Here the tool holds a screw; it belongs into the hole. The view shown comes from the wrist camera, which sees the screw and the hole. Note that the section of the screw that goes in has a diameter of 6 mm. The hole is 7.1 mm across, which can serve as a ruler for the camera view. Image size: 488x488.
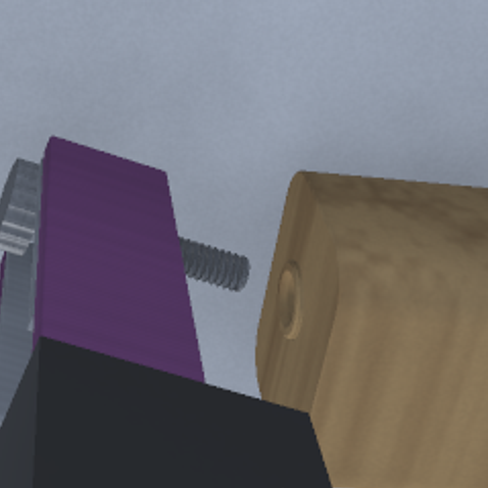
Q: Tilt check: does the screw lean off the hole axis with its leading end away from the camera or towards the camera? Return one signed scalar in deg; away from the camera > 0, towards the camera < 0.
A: +9
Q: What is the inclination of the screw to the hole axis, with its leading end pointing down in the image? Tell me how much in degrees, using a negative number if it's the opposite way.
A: +11
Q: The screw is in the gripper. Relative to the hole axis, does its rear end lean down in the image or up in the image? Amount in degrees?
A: Up, 11 degrees
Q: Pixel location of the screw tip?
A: [242, 274]
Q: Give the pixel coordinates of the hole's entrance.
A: [286, 298]
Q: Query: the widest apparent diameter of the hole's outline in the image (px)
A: 45 px
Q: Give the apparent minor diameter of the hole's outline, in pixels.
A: 12 px
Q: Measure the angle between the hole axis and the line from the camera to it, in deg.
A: 74 degrees
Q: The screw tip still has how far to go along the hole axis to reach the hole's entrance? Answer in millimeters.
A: 8 mm
